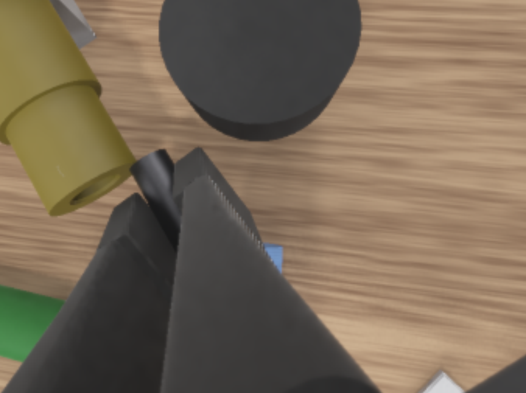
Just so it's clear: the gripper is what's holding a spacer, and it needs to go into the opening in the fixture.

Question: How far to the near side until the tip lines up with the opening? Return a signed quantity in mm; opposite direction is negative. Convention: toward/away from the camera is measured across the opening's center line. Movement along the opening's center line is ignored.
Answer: -0.4
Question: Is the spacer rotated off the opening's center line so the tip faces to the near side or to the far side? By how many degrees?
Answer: 2.1° to the far side
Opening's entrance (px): [95, 189]
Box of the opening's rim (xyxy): [72, 176, 117, 203]
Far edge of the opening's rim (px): [99, 193]
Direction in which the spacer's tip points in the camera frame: [-0.51, -0.83, 0.25]
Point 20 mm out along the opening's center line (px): [140, 267]
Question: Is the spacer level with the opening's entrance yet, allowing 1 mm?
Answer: Yes
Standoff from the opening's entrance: 0.4 mm
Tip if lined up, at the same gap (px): [96, 191]
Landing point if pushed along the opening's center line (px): [147, 159]
